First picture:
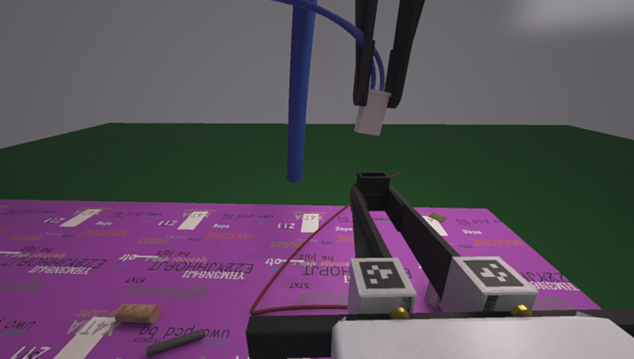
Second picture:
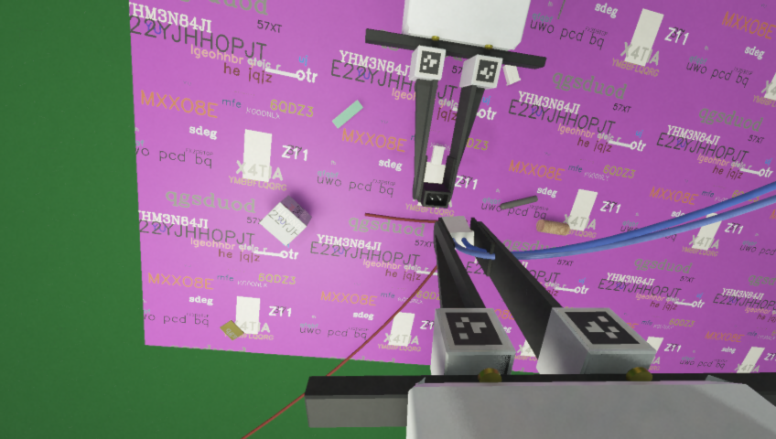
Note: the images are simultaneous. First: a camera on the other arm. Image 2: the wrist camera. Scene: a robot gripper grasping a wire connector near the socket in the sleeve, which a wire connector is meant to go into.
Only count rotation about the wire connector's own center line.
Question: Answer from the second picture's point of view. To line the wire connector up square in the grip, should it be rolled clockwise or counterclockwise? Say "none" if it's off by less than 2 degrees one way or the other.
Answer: clockwise

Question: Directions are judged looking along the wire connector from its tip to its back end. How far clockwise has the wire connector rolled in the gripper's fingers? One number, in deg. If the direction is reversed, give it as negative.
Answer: 4

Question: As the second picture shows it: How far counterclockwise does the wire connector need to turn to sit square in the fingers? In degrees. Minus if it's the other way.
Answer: -4

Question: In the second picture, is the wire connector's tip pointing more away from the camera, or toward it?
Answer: away
